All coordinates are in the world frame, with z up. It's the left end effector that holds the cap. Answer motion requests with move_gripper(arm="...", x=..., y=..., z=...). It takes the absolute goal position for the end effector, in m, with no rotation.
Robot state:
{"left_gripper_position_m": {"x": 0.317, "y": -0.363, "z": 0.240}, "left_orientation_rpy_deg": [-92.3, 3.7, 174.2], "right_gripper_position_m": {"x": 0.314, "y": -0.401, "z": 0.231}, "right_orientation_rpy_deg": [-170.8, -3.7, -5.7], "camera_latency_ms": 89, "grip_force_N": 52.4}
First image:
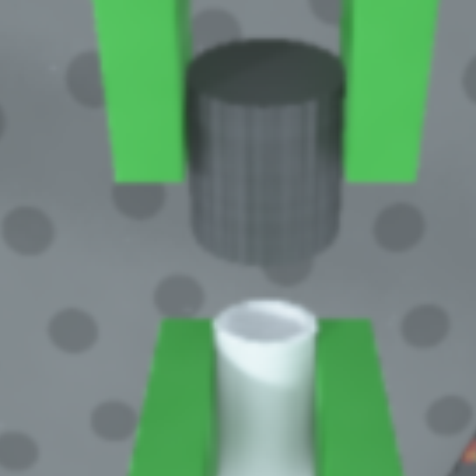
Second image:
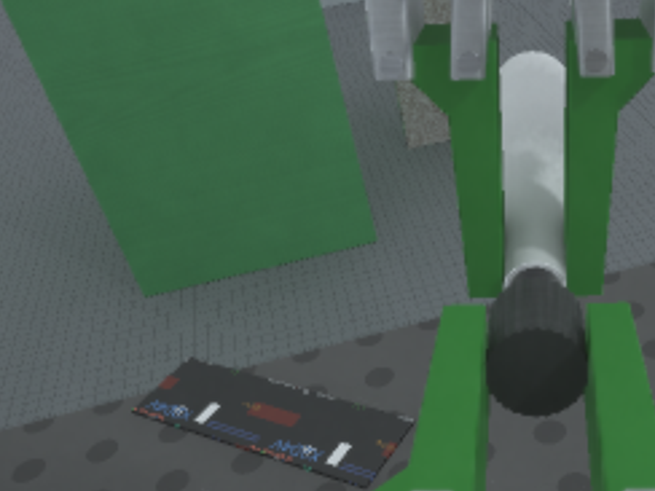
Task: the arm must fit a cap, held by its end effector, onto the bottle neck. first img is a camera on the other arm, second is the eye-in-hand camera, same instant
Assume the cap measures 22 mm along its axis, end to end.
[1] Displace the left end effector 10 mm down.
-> move_gripper(arm="left", x=0.317, y=-0.363, z=0.230)
